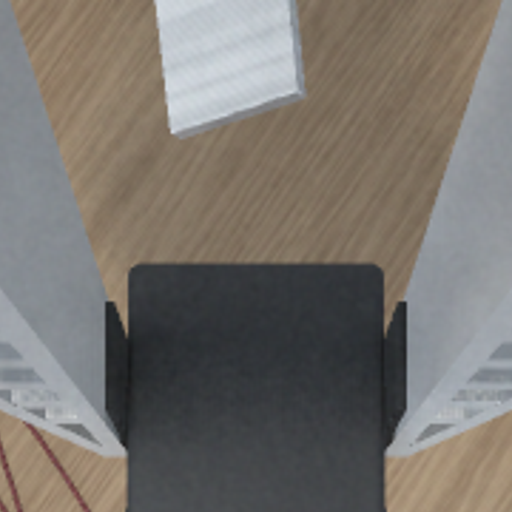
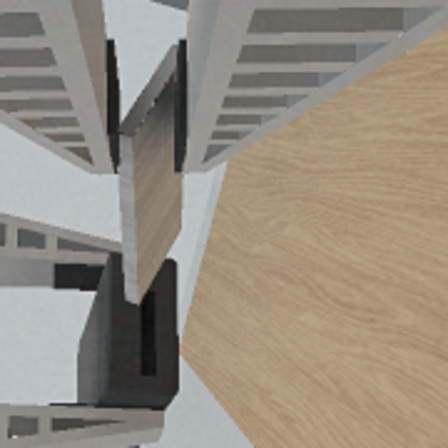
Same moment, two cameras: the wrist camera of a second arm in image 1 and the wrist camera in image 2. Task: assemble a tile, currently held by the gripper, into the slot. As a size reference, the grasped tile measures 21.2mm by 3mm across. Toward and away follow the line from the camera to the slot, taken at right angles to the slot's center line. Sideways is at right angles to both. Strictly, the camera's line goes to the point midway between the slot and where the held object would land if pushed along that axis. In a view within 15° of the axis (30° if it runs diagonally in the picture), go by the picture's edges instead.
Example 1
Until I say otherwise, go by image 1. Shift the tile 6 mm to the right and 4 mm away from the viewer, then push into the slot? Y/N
No. Tilt the tile's rear end 6 deg to the right and 11 deg away from the viewer, pivoting on its leading end. Turn it 27 deg anticlockwise, as seen from its rear end. Then make that move, and push it straight in.

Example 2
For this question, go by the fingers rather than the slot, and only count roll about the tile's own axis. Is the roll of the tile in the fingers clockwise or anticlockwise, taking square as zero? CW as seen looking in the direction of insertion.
clockwise
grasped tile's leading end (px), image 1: [236, 116]
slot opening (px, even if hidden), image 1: [274, 293]
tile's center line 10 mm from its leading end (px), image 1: [229, 46]
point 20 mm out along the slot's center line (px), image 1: [274, 166]
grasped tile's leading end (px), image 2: [154, 264]
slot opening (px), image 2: [148, 332]
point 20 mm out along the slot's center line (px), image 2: [165, 299]
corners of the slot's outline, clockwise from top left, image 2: [140, 290], [155, 291], [156, 376], [140, 375]
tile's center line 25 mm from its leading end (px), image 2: [153, 194]
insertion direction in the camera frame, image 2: [-0.19, 0.32, 0.93]
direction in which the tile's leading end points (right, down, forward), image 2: [0.01, 0.43, 0.90]
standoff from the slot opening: 26 mm
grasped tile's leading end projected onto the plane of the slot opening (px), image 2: [133, 310]
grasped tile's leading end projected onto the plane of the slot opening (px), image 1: [236, 281]
